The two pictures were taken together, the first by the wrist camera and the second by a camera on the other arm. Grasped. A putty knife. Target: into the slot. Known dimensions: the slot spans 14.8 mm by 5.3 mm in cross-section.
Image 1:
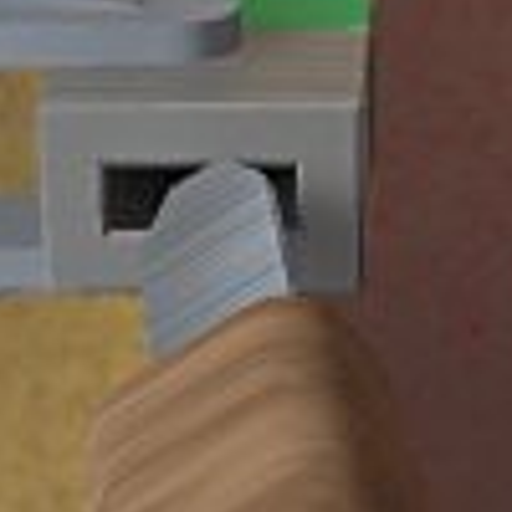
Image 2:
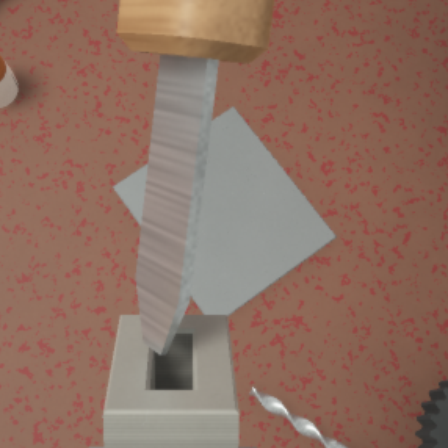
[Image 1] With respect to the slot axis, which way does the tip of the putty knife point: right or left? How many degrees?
left, 10.3°

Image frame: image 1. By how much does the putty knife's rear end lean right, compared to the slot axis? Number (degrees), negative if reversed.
10.3

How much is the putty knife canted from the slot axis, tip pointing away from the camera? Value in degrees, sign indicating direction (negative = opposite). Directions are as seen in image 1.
-4.0

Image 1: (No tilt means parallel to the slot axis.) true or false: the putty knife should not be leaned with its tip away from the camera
false

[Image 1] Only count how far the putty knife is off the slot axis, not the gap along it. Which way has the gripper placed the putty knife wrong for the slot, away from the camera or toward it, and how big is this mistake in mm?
Toward the camera, 2.2 mm.

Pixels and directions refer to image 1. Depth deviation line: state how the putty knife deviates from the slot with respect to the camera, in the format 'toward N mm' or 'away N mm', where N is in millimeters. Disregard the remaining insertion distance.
toward 2.2 mm

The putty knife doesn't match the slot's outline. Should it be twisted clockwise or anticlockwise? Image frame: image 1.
clockwise

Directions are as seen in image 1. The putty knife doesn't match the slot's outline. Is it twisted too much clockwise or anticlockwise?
anticlockwise
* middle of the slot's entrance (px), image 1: [201, 200]
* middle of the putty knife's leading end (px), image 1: [198, 176]
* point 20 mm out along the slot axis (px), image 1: [177, 288]
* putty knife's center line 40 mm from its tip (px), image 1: [243, 430]
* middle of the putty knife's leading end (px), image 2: [154, 348]
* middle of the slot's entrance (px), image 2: [172, 356]
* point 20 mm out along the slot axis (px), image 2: [171, 211]
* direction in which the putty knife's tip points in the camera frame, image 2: [-0.12, 0.99, 0.13]
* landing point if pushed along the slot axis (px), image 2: [154, 356]
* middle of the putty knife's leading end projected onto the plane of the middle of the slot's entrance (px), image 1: [199, 172]
